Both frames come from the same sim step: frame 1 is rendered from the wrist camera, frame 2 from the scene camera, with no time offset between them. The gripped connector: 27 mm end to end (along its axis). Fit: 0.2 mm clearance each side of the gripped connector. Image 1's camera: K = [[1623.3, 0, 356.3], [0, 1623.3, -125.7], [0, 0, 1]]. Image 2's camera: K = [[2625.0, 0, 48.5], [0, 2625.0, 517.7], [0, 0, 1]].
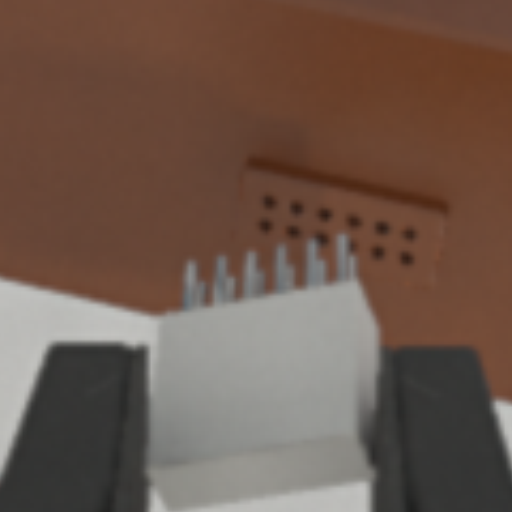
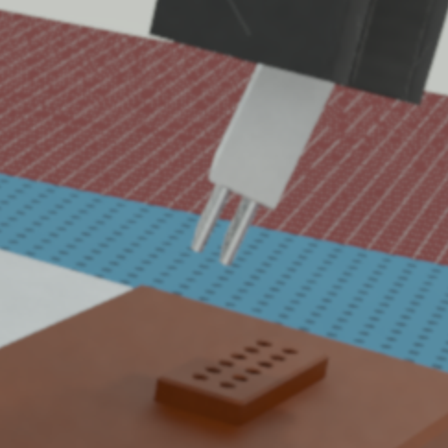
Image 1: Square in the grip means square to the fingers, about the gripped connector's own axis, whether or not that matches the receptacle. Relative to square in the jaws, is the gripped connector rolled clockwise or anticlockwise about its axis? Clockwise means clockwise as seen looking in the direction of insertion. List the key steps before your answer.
Across its leading end, its midline runs from (197, 276) to (347, 248)
Square in the fingers, that would run from (193, 260) to (349, 265)
So it's rolled about 18° anticlockwise
=> Anticlockwise
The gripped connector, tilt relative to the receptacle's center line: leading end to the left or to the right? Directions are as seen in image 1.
Left
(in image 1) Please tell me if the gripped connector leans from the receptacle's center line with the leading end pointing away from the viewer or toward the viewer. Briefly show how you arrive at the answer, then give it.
If it were straight, the gripped connector would be seen about 38° from end-on
It's seen about 49° from end-on
Its back end leans 49 - 38 = 11° away from the viewer, so its leading end points toward the viewer
=> Toward
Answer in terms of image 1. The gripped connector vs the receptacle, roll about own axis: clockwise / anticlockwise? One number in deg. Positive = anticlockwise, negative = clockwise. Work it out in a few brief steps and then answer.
Across its leading end, its midline runs from (197, 276) to (347, 248)
Matched to the receptacle, that would run from (193, 256) to (349, 268)
So it's rolled about 22° anticlockwise
=> 22
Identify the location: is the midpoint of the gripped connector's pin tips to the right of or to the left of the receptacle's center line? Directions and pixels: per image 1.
Left
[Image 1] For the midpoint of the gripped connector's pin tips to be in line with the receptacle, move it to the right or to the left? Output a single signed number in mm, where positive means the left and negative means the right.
-5.7
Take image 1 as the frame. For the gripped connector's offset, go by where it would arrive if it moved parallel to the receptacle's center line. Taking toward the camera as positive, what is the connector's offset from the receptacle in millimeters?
3.3 mm
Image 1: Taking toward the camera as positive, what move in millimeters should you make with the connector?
-3.3 mm
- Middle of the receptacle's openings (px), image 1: (336, 231)
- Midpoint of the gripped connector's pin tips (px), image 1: (271, 262)
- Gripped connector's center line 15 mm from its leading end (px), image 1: (265, 374)
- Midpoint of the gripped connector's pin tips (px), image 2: (213, 245)
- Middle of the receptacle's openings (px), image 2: (245, 363)
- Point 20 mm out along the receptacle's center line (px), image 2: (272, 200)
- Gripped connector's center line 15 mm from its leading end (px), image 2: (270, 126)
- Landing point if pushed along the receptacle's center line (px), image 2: (194, 363)
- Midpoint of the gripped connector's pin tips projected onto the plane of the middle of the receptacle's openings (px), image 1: (300, 192)
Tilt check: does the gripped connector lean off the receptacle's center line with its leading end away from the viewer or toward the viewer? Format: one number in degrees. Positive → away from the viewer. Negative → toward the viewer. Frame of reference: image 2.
-7
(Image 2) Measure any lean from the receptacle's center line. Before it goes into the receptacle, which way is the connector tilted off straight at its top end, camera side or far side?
Far side
